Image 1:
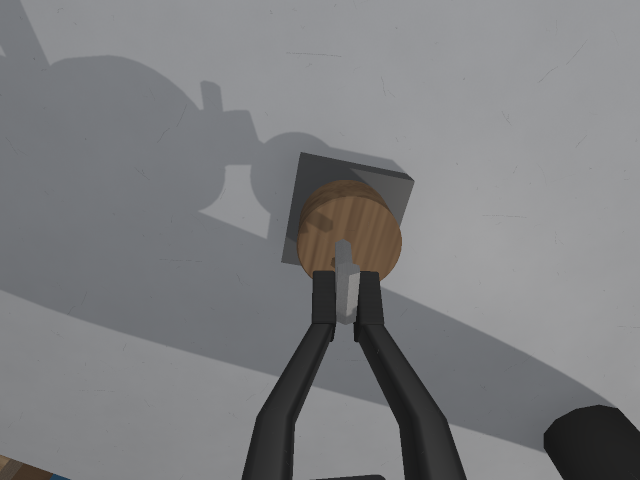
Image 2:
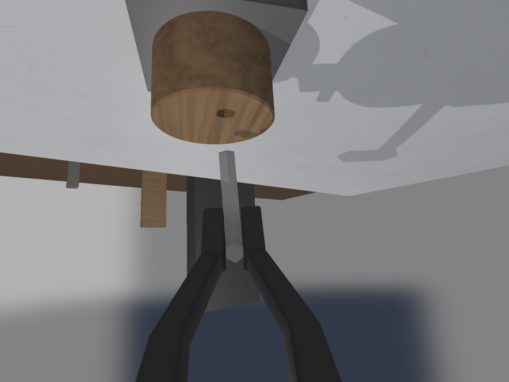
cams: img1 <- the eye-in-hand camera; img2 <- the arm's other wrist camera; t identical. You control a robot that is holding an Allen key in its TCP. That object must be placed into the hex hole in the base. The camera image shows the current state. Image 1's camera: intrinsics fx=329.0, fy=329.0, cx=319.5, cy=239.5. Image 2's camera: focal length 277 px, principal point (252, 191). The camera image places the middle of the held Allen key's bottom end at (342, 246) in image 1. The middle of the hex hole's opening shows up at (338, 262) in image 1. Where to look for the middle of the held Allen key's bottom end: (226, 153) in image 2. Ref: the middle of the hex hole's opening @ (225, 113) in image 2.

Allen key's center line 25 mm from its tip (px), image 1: (344, 274)
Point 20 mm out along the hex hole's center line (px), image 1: (340, 282)
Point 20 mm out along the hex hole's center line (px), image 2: (227, 157)
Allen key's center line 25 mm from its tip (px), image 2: (230, 204)
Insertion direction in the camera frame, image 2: [-0.05, -0.98, 0.19]
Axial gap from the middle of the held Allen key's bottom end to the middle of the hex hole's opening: 12 mm
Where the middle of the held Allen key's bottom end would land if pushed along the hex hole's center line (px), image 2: (225, 129)
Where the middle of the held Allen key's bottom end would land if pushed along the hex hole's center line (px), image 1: (340, 235)
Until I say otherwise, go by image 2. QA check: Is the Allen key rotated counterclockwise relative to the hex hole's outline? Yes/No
Yes
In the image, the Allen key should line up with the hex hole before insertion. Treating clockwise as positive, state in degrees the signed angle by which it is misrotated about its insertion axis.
-10°
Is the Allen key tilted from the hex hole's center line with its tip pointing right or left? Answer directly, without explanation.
Left
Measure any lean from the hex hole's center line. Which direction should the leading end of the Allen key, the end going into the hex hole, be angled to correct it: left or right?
right
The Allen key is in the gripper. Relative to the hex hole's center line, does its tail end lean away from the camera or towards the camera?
Towards
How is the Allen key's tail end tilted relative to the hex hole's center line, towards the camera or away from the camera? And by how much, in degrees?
2 degrees towards
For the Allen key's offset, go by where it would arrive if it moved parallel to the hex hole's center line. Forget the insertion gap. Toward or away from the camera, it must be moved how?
Toward the camera
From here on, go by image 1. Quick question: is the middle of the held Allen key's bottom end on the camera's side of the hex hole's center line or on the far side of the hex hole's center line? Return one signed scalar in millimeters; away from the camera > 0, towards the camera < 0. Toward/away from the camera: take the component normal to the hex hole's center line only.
-16
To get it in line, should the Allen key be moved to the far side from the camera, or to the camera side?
To the far side from the camera, 16 mm.
